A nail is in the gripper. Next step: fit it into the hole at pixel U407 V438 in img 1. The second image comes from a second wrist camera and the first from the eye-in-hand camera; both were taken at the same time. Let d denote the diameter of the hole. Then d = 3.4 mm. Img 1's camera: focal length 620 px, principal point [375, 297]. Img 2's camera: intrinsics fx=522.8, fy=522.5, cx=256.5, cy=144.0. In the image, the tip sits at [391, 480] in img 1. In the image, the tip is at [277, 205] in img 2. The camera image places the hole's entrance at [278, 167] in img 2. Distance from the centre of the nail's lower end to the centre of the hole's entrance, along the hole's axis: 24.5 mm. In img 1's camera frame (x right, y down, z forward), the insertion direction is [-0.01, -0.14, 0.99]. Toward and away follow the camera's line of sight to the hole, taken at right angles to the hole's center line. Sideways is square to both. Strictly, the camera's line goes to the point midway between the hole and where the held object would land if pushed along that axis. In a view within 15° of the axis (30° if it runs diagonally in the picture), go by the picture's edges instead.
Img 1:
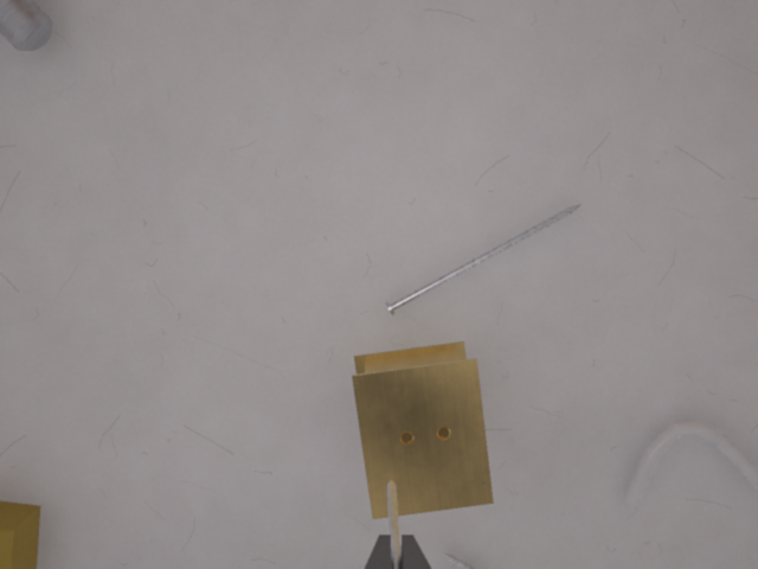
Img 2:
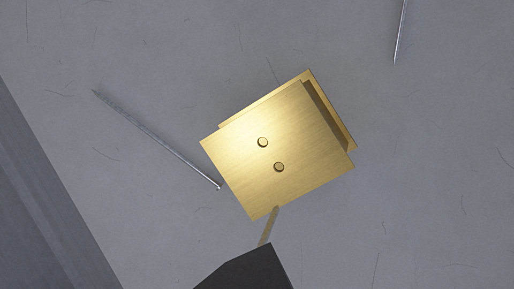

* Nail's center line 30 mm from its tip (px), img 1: [394, 544]
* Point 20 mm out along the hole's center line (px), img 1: [411, 465]
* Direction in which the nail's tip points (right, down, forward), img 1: [0.00, -0.15, 0.99]
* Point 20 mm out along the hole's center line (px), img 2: [267, 187]
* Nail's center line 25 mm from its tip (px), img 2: [263, 241]
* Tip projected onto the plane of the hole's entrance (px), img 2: [289, 178]
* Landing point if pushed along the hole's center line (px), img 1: [388, 445]

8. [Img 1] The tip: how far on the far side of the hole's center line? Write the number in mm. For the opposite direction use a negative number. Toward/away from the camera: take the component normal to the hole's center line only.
1.3

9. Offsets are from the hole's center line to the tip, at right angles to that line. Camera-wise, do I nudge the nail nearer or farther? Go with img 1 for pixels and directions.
nearer

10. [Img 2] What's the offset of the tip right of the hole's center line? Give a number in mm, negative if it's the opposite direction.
5.6

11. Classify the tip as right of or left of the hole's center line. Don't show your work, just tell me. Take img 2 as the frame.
Right
